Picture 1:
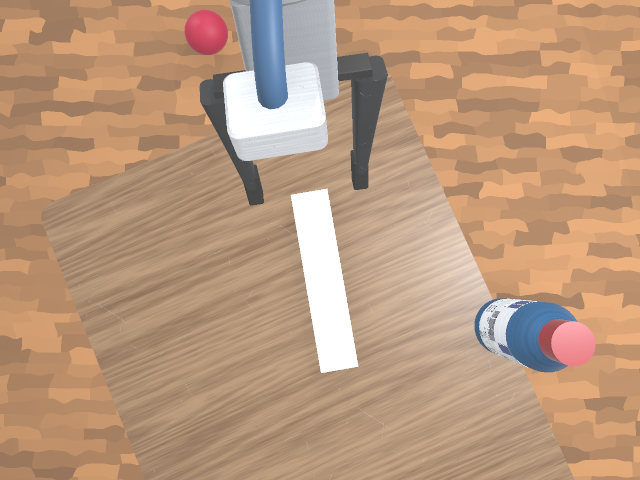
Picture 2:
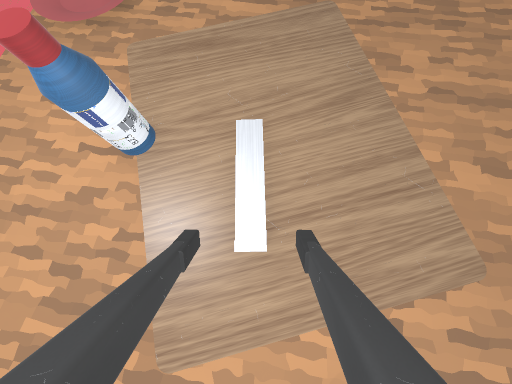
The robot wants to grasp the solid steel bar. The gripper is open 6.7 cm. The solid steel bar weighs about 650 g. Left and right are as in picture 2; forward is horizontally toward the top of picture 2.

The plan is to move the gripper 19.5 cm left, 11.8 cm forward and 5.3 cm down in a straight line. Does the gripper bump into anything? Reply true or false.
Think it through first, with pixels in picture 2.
Path of the gripper's tip: (247, 238) to (83, 136)
Height above the table: 7.8 cm to 2.5 cm
After 20.7 cm, a finger hits the bottle at (124, 137).
Answer: true
